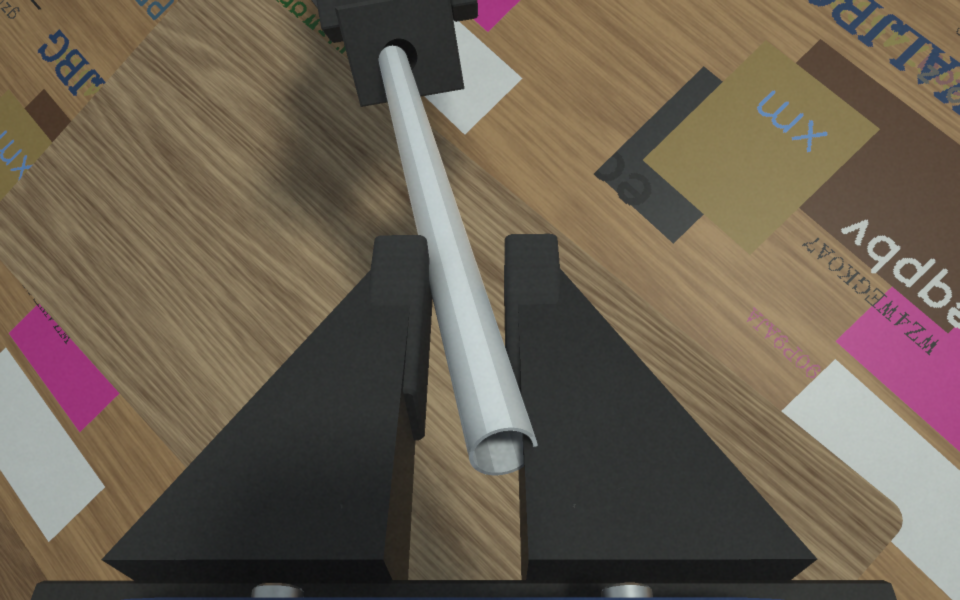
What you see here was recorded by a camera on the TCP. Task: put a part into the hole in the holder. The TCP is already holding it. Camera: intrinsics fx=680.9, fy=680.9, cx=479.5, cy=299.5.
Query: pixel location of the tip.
x=393, y=60

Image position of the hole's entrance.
x=399, y=56

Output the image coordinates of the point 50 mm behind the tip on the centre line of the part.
x=411, y=124

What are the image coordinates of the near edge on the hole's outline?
x=400, y=38

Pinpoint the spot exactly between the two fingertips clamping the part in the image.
x=467, y=264

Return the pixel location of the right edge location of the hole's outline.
x=417, y=58

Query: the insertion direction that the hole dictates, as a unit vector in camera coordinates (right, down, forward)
[-0.08, -0.60, 0.80]

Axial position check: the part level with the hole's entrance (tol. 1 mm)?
yes

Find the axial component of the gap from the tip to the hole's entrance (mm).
0.6 mm

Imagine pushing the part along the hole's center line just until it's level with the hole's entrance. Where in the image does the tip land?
x=393, y=59

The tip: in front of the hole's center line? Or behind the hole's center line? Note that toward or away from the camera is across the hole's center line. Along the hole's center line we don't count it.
behind

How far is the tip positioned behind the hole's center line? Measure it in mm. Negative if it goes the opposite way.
1.1

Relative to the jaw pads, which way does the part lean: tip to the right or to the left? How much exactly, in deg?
left, 11°

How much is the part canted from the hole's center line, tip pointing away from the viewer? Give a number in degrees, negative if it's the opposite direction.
1

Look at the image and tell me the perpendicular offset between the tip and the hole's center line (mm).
2.2 mm
